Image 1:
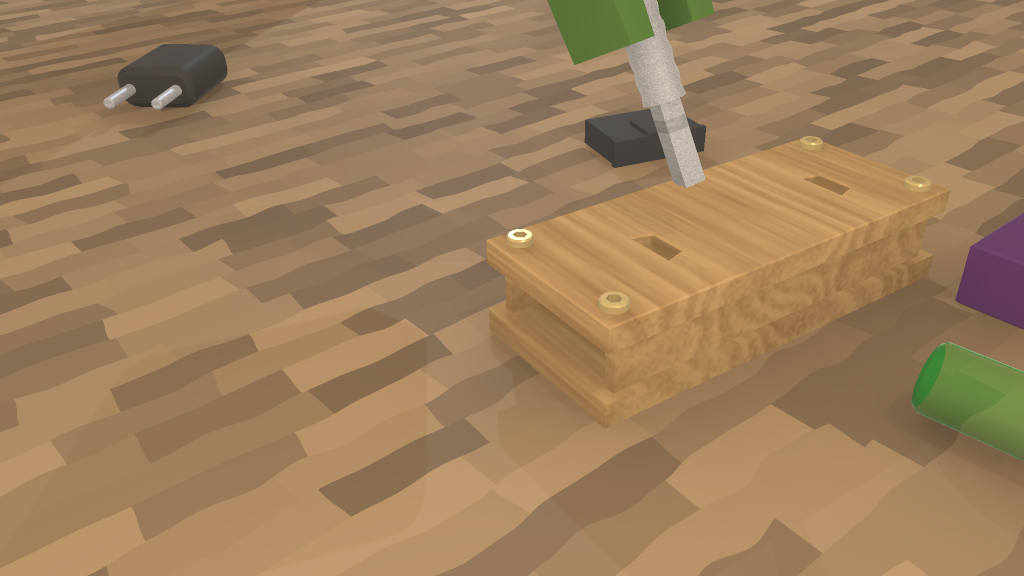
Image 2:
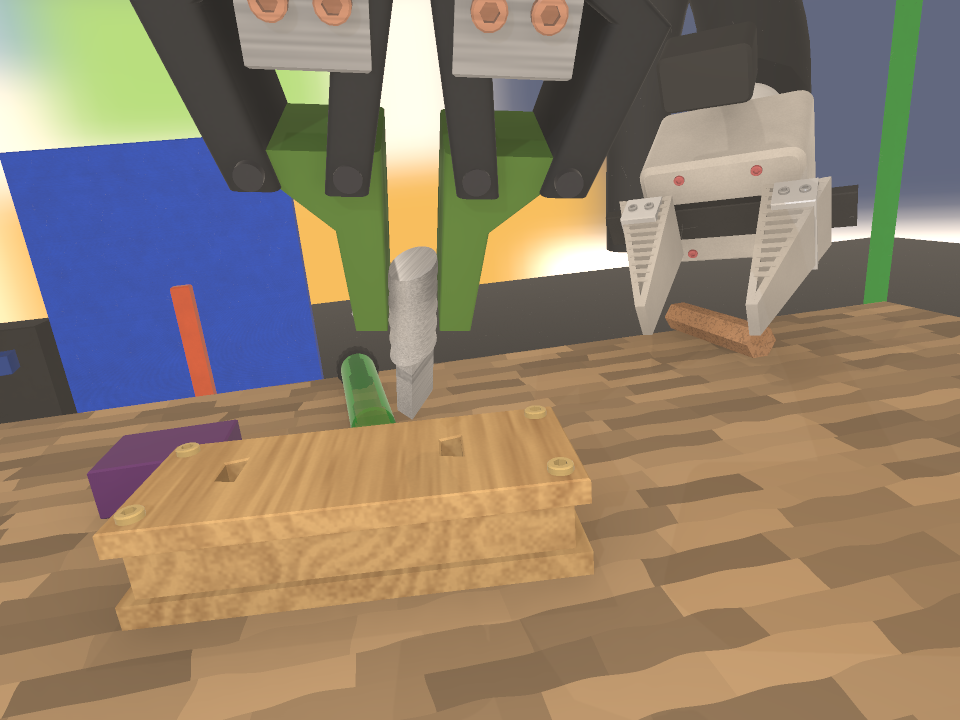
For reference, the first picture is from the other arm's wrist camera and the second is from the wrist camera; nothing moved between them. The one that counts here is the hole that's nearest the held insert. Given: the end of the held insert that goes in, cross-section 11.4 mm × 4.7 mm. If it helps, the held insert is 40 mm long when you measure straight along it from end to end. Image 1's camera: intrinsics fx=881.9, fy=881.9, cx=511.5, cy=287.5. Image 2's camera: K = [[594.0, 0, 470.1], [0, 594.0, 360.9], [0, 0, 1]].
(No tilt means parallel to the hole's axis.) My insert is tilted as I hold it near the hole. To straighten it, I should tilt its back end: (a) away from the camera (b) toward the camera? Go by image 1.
b
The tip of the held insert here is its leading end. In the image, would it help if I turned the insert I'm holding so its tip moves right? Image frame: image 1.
No
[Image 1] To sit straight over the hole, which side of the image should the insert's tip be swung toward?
Left
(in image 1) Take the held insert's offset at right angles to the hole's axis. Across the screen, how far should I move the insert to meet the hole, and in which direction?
5.6 mm to the left
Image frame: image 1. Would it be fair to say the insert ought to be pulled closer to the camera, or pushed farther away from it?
pulled
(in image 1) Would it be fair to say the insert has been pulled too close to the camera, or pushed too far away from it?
pushed
